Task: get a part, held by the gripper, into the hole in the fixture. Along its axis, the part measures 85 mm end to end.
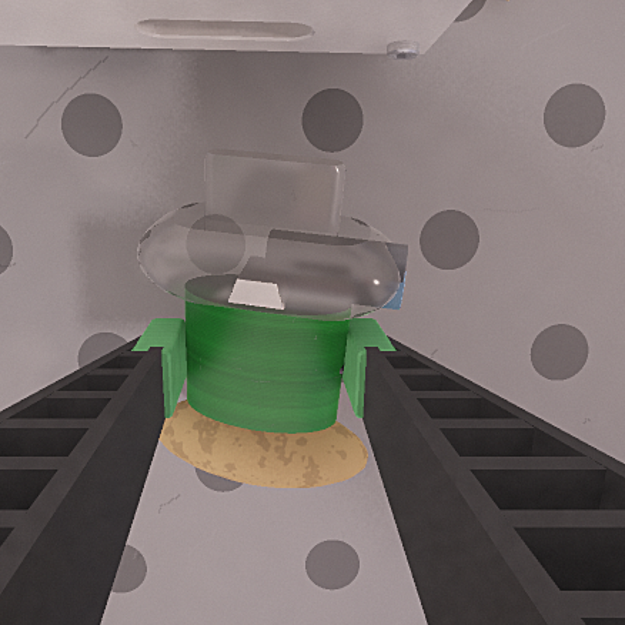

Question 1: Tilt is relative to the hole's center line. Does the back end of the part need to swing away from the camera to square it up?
No
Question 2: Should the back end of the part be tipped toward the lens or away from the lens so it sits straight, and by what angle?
Toward the lens, 20°
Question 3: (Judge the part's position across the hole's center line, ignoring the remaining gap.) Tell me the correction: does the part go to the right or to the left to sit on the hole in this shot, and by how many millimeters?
To the left, 10.1 millimeters
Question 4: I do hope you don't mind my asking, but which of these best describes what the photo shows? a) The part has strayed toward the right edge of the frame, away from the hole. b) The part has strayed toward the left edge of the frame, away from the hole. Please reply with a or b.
a
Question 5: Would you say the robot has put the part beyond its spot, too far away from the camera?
Yes
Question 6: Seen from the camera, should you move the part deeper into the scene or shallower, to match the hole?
Shallower
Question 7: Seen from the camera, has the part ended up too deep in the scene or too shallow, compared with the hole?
Too deep
